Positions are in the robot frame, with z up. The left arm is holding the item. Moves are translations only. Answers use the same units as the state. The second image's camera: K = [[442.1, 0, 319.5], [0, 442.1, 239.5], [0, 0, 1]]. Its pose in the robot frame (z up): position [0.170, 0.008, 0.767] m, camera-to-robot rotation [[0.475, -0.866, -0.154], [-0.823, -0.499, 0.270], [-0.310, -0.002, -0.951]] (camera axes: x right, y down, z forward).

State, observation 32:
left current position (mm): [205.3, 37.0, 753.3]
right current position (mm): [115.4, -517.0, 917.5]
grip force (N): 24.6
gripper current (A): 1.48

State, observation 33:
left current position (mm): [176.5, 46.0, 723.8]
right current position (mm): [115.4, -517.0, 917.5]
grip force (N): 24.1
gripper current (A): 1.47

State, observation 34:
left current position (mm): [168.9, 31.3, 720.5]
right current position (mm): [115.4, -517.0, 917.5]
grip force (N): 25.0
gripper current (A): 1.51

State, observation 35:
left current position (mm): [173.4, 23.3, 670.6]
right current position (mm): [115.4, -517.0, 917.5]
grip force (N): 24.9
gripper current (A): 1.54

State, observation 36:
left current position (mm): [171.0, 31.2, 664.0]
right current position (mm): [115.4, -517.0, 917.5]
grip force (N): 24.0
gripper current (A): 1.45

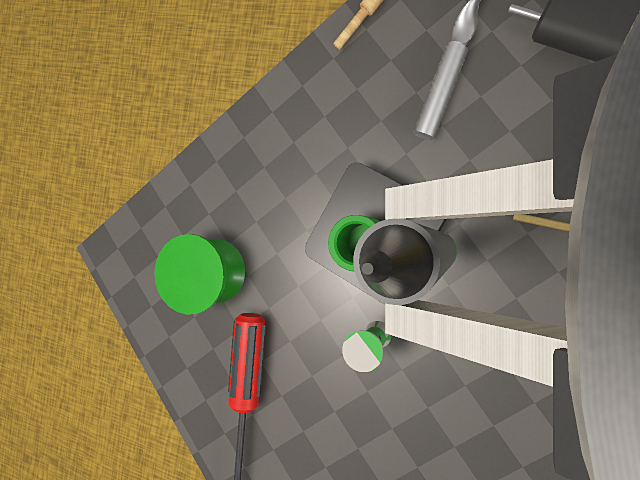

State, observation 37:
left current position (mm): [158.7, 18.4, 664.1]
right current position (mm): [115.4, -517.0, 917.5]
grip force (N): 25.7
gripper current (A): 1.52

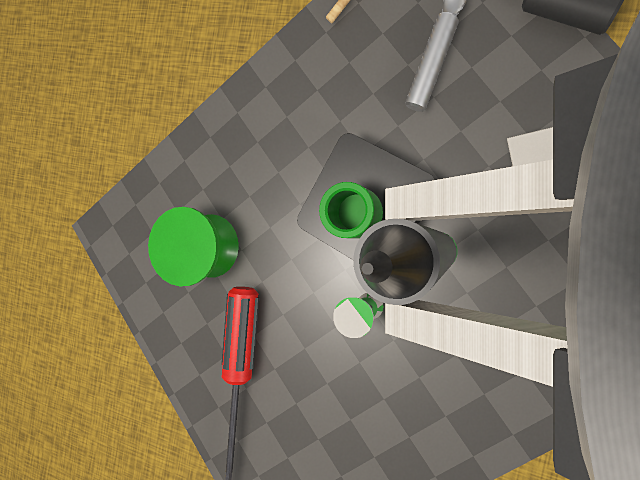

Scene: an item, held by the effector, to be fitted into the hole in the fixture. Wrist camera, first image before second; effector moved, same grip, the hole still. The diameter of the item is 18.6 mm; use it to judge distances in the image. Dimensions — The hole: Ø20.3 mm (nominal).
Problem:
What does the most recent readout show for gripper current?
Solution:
1.52 A
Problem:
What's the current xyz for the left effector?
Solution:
[158.7, 18.4, 664.1]
